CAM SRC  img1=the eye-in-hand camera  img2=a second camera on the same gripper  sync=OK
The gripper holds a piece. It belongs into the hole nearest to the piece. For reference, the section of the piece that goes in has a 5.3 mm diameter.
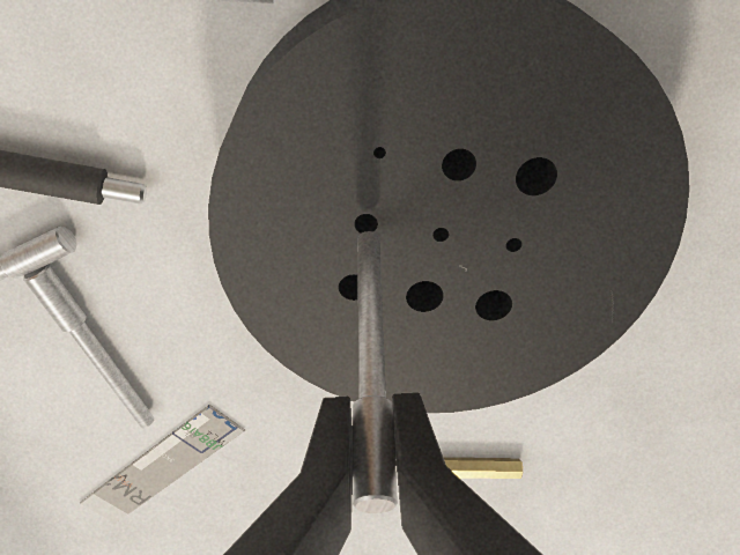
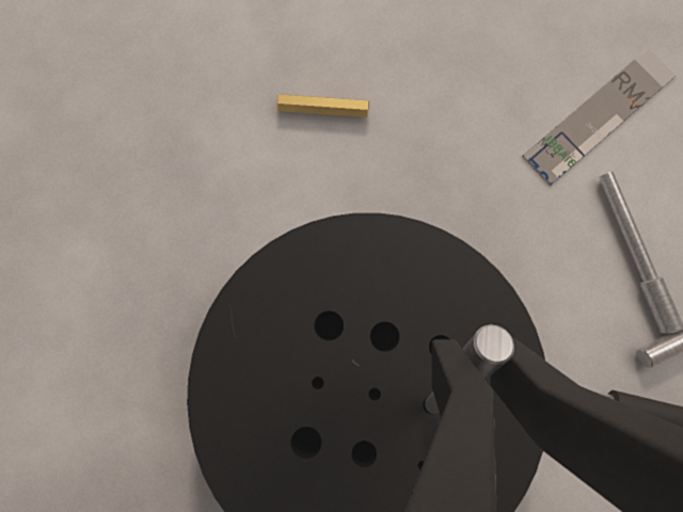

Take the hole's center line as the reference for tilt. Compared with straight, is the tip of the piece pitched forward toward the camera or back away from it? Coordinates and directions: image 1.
The tip is pitched forward toward the camera.
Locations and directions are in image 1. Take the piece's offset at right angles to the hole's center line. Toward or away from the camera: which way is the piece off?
Away from the camera
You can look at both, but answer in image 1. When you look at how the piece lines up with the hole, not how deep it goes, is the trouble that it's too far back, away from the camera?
Yes
